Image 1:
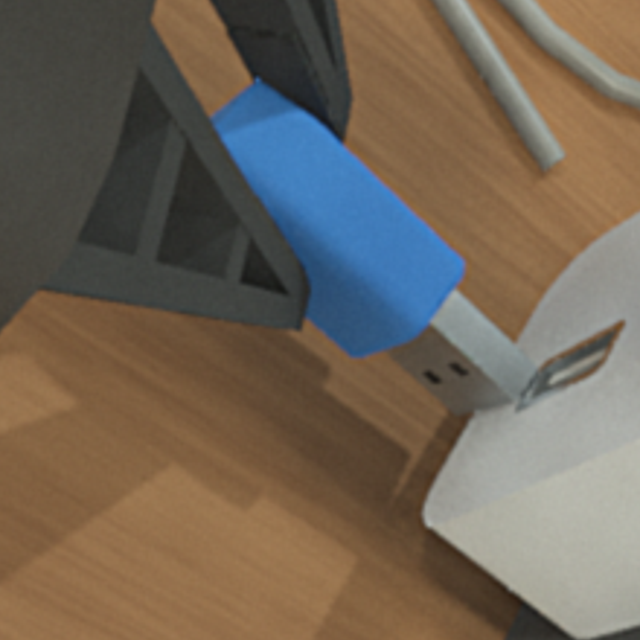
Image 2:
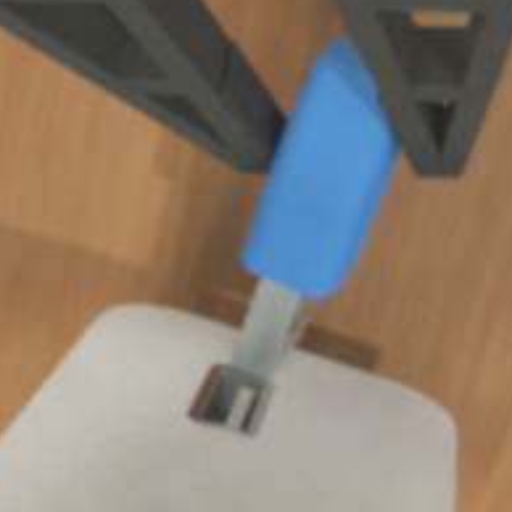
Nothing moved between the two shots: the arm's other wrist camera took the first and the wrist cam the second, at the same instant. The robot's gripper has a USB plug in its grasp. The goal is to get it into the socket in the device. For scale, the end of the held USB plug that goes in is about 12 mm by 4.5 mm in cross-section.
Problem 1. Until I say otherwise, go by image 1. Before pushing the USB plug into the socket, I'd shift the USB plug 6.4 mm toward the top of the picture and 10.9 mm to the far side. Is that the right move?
No. That move goes the wrong way. Tilt the USB plug's tail end 2° toward the bottom of the picture and 3° to the far side, pivoting on its tip. Roll it 8° counterclockwise, as seen from its tail end. Move the USB plug 6.4 mm toward the top of the picture and 10.9 mm to the near side. Then push it straight in.
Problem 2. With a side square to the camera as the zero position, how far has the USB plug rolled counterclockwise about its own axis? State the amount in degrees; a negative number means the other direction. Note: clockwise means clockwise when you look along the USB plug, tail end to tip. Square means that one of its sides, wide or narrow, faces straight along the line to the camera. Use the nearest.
27
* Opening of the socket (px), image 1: (569, 367)
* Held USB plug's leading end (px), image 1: (497, 393)
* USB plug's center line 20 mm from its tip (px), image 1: (348, 257)
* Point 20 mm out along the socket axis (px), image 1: (405, 224)
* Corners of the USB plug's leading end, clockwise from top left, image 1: (478, 385), (541, 367), (518, 402), (456, 417)
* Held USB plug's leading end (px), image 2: (265, 352)
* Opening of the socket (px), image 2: (233, 399)
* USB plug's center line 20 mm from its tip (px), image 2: (323, 200)
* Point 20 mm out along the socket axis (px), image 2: (296, 230)
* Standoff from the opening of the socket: 0.5 mm
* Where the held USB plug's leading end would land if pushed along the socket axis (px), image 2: (264, 356)
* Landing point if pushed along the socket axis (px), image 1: (501, 396)
